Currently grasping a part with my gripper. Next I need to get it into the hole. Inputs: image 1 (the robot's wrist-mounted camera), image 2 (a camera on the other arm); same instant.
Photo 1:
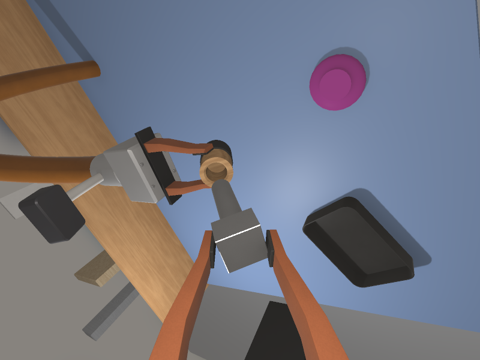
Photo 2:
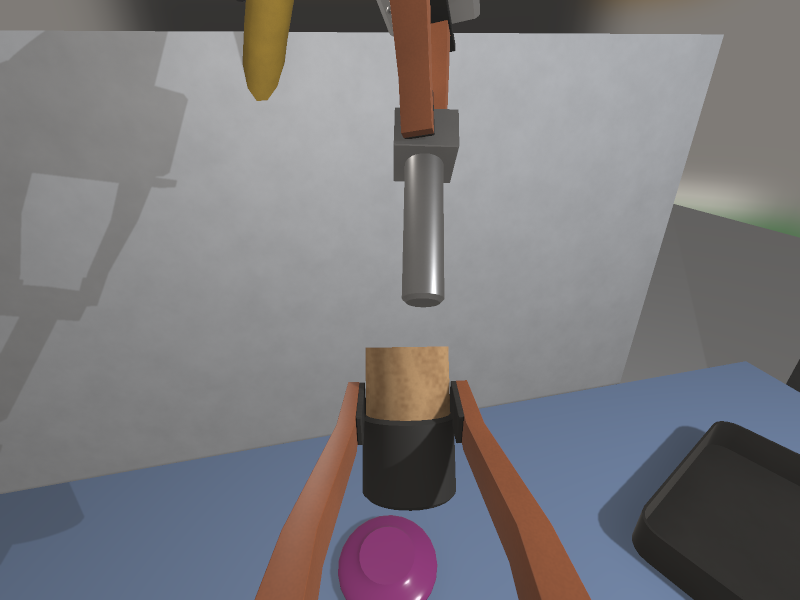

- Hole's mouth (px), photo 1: (216, 173)
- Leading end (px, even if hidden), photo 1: (220, 187)
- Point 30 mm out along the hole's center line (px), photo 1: (216, 185)
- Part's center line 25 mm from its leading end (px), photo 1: (225, 198)
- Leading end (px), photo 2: (422, 303)
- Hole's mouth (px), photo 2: (406, 347)
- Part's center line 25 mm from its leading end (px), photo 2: (423, 252)
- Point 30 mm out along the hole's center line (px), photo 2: (405, 281)
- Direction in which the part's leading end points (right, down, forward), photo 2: [-0.02, 0.96, -0.27]
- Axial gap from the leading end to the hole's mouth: 20.2 mm
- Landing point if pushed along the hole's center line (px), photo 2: (423, 346)
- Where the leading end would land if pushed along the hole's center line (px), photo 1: (220, 178)

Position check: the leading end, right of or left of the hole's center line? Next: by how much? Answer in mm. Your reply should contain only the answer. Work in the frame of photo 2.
7.7 mm right

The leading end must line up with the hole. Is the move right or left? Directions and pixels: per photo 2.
Left

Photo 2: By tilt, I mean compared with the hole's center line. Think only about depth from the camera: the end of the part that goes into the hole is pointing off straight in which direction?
Toward the camera

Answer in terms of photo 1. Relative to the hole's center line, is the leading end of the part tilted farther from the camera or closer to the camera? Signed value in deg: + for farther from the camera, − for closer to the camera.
0
